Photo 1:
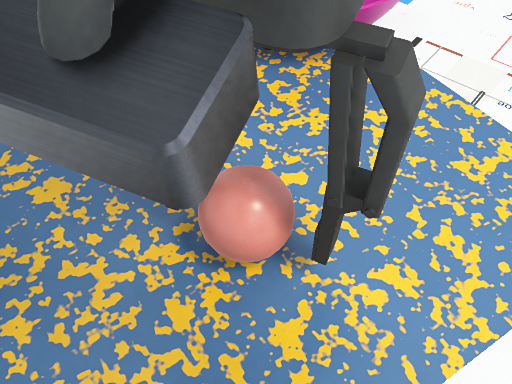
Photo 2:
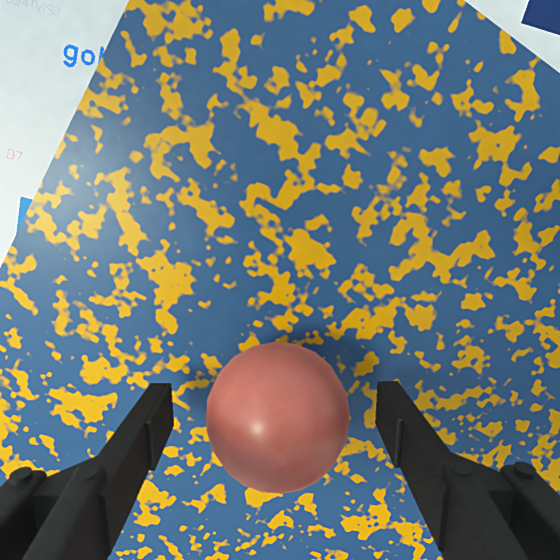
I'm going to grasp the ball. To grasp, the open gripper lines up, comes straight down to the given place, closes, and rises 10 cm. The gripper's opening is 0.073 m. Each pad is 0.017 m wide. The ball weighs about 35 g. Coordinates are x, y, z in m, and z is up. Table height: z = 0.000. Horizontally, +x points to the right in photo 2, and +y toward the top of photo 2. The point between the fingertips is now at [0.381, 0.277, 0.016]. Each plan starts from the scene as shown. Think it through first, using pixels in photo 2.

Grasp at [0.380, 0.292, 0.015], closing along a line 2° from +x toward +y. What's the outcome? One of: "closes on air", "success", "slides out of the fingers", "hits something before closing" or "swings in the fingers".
Open fingertips: [169, 368] and [375, 359]
Their height above the table: 0.015 m
Way in: clear.
The fingers overlap it by 0.032 m from their tips.
Width at the pads: 0.045 m
Once gripped, the pads press on it about 10° from head-on.
Weight: about 35 g
Center of mass: [277, 413], 0.015 m horizontally from the middle of where it's gripped
The pads can hold that.
Answer: success

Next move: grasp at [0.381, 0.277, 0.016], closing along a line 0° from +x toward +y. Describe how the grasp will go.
Open fingertips: [173, 404] and [375, 402]
Their height above the table: 0.016 m
Way in: clear.
The fingers overlap it by 0.032 m from their tips.
Width at the pads: 0.047 m
Once gripped, the pads press on it head-on.
Weight: about 35 g
Center of mass: [277, 413], 0.001 m horizontally from the middle of where it's gripped
The pads can hold that.
Answer: It's held firmly, and lifts cleanly.

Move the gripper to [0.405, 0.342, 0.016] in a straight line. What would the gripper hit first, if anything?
Path of the gripper's tip: [274, 403] to [347, 222]
Height above the table: 0.016 m to 0.016 m
Nothing is in the way.
Answer: Nothing
